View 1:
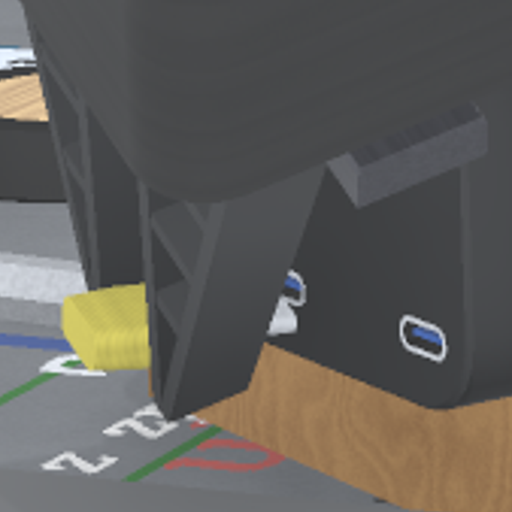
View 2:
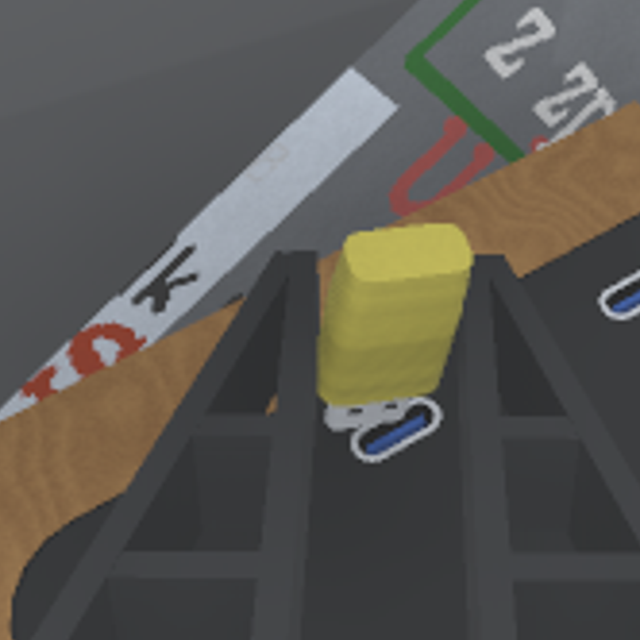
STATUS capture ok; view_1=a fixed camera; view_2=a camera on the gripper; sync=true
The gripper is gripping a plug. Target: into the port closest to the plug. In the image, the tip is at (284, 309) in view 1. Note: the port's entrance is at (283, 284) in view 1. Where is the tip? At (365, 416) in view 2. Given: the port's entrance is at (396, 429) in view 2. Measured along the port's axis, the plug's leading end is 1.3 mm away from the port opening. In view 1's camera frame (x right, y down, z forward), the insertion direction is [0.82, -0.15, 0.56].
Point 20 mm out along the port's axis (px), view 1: (138, 312)
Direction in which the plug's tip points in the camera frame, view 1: [0.88, -0.10, 0.46]
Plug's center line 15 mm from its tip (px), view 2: (388, 329)
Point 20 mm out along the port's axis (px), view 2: (405, 318)
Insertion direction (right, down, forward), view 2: [-0.07, 0.58, 0.81]
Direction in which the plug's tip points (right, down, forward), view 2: [-0.18, 0.61, 0.77]
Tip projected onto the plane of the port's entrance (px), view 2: (364, 422)
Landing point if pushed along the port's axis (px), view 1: (294, 307)

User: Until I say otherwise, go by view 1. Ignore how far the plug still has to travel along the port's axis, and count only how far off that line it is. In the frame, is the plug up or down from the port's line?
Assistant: It's down from the line in the frame.

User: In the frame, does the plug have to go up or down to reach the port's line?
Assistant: It has to go up in the frame.

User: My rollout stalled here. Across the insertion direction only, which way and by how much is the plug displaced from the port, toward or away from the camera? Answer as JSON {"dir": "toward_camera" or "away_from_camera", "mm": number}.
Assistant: {"dir": "toward_camera", "mm": 1.4}

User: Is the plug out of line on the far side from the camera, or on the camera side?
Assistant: On the camera side, 1.4 mm.

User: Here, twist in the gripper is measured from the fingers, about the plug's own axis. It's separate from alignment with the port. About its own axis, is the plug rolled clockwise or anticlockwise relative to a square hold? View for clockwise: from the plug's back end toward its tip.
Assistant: Anticlockwise

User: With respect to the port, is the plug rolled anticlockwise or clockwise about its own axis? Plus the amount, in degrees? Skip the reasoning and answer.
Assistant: 18.3° clockwise

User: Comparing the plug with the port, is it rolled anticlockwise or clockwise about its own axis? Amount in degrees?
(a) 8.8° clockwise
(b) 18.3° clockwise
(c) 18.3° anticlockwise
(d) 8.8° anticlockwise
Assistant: b

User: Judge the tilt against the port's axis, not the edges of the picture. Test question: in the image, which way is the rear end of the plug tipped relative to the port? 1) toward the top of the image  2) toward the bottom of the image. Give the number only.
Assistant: 1

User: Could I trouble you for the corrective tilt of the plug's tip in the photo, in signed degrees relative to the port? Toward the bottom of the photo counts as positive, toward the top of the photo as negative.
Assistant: -3.8°

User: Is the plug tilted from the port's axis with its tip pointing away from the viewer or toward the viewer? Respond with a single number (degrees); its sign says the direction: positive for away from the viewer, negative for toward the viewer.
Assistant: -6.1

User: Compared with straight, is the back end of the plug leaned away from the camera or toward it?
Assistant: Away from the camera
